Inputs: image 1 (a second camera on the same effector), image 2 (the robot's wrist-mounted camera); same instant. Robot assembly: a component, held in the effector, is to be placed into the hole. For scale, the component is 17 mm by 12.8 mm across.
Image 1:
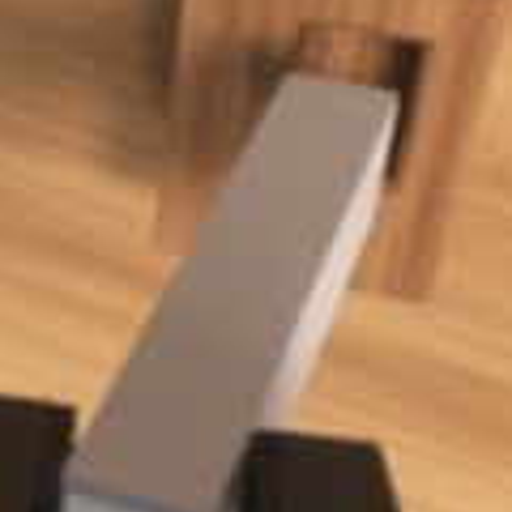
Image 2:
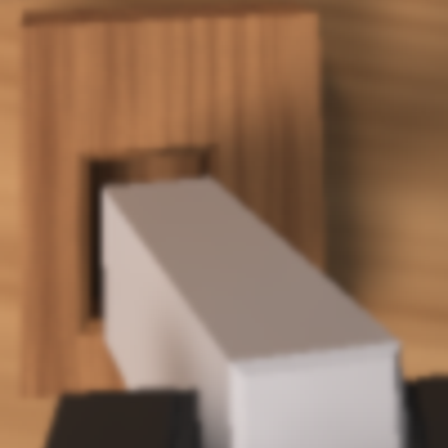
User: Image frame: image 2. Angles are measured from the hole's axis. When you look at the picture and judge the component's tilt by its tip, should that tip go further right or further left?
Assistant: The tip should go further right.
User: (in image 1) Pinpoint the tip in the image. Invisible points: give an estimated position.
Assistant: [333, 143]
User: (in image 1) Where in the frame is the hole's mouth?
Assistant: [346, 107]
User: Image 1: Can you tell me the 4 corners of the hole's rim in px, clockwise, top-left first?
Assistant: [299, 26], [424, 46], [390, 185], [274, 164]
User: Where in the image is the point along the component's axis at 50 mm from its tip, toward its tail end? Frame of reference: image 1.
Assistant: [215, 387]
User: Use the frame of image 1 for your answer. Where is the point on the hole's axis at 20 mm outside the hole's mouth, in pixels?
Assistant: [322, 188]
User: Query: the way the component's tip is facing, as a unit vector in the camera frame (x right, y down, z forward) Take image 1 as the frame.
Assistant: [0.40, -0.60, 0.70]
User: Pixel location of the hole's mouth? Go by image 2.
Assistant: [150, 238]
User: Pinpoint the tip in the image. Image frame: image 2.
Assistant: [157, 256]
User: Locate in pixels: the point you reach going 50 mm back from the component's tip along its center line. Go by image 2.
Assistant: [245, 374]
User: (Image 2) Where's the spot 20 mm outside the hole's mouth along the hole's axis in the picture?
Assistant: [161, 276]
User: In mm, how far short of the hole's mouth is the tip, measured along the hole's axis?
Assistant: 9.6 mm
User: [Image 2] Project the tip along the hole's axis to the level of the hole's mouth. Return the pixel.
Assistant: [152, 239]
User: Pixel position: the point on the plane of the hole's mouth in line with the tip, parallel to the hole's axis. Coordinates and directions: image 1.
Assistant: [343, 106]
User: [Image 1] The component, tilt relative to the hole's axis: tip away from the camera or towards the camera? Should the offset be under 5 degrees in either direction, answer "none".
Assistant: none
